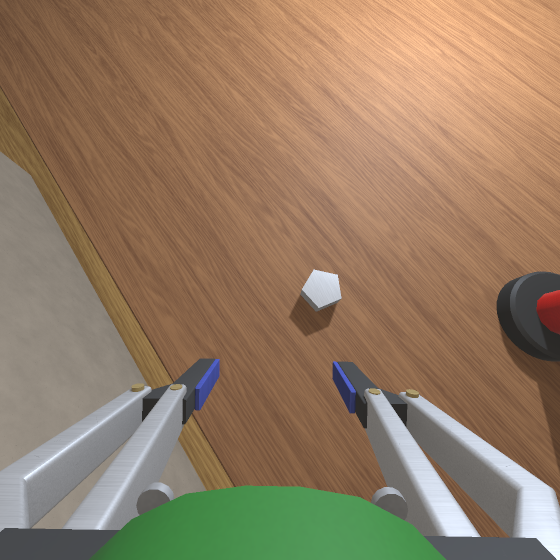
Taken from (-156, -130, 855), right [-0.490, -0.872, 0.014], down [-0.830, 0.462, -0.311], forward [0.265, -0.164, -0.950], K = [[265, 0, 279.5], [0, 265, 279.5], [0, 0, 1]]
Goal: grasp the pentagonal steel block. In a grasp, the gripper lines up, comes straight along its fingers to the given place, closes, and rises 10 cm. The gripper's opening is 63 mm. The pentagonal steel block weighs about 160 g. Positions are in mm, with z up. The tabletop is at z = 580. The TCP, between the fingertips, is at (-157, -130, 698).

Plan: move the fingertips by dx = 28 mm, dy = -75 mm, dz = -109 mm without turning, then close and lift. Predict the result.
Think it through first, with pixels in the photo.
Open fingertips: (296, 303) and (357, 305)
Their height above the table: 9 mm
Way in: clear.
The fingers overlap it by 11 mm from their tips.
They meet a corner or a slope.
That's too steep for friction to hold.
Answer: It slips out as the fingers close.
